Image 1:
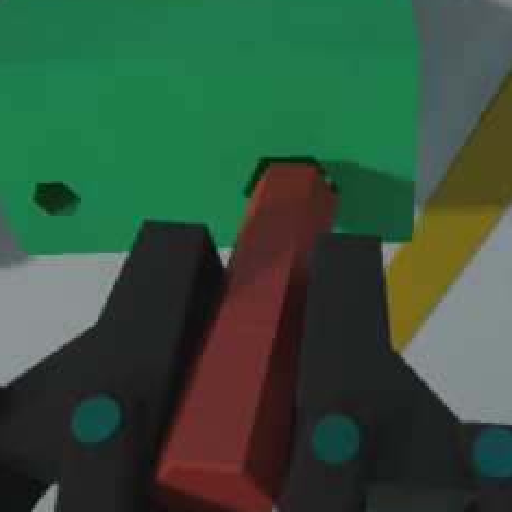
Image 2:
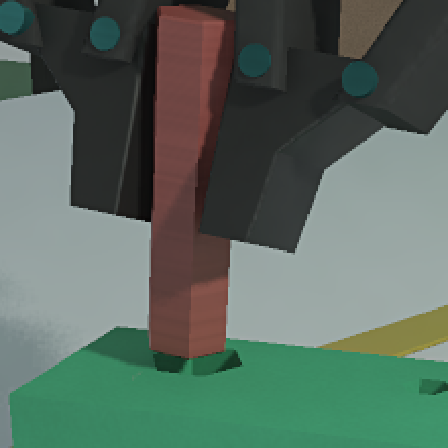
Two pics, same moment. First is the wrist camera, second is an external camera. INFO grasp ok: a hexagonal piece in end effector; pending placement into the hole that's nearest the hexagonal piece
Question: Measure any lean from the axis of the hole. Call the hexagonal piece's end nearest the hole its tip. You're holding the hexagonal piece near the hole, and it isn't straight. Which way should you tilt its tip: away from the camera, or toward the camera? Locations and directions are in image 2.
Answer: toward
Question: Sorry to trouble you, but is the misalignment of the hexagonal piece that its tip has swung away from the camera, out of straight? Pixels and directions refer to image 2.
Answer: Yes
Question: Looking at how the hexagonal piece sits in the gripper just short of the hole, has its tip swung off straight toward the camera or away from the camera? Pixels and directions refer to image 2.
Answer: Its tip has swung 5.0° away from the camera.
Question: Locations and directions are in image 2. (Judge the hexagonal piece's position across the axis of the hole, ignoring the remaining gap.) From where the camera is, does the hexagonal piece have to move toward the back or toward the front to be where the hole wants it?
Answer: back
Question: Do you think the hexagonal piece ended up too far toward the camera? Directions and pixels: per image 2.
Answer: Yes
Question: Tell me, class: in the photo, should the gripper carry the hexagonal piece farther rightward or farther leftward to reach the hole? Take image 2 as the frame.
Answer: It should carry it farther rightward.
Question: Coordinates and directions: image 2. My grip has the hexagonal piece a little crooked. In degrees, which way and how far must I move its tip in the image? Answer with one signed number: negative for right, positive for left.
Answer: -4.2°
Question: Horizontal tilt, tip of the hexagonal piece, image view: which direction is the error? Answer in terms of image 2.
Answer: Left
